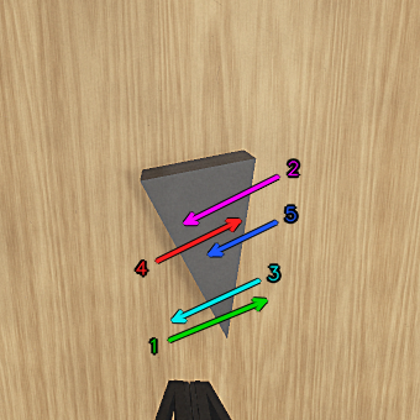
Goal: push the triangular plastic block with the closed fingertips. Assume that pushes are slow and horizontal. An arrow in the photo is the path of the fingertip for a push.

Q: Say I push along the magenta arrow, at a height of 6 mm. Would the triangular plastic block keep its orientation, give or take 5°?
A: No.
